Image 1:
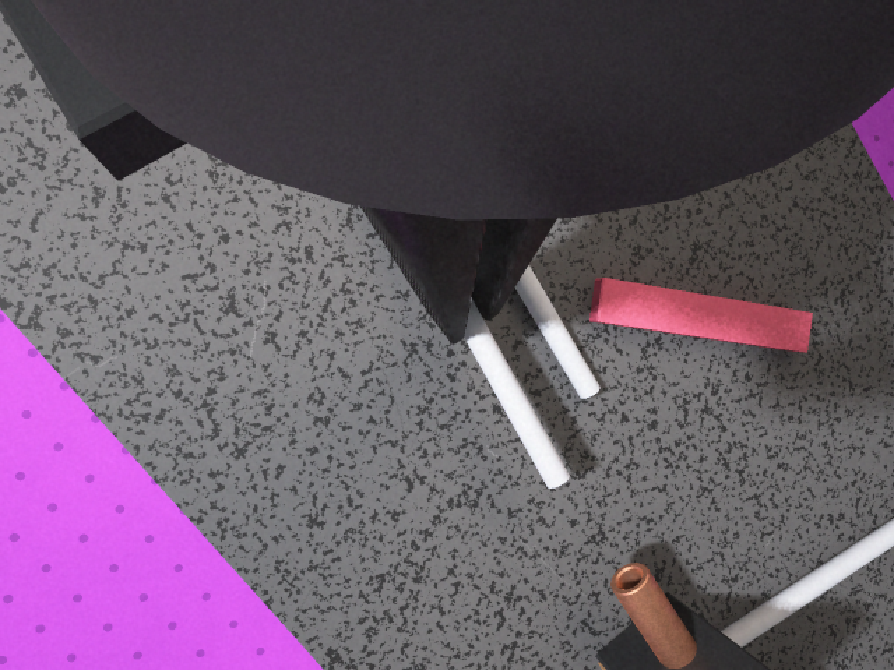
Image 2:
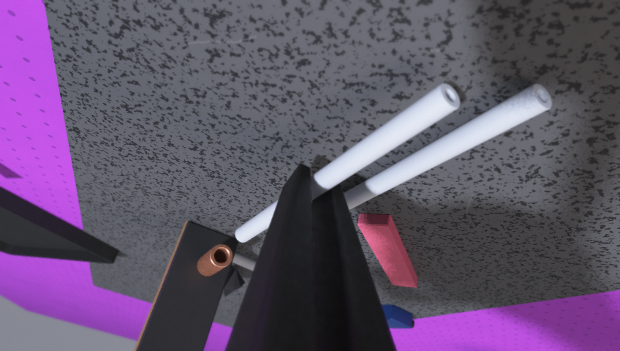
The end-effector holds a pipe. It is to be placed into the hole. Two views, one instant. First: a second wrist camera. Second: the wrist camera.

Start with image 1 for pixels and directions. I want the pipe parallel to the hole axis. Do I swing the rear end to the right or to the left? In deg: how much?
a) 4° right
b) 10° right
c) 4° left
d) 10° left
c
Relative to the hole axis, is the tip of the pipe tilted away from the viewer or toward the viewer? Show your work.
Tip at [558, 480]
30 mm back along its center line: [507, 388]
If it were straight, that would be at [501, 395]
The difference has a component of 3.6 px away from the viewer
At about 1.09 px/mm, that's 3.6 / 1.09 = 3.3 mm
Its rear end leans asin(3.3 / 30) = 6° that way, so its tip points toward the viewer
Answer: toward
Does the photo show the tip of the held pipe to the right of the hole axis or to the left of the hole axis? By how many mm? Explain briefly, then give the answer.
Tip at [558, 480], hole at [628, 577]
Gap along the axis ≈ 36.4 mm
Pushed straight in, it lands at [622, 578]
Its miss has a component of 5.8 px to the left
Scale that way ≈ 3.45 px/mm
Offset = 5.8 / 3.45 = 1.7 mm
Answer: 1.7 mm left
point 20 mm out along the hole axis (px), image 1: [594, 524]
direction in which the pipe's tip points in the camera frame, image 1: [0.49, 0.87, 0.06]
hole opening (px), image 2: [221, 255]
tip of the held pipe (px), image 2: [242, 234]
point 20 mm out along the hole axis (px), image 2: [233, 247]
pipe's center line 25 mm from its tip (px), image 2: [269, 216]
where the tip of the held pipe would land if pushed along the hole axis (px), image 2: [220, 251]
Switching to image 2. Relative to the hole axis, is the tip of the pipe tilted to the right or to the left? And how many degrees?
7° left
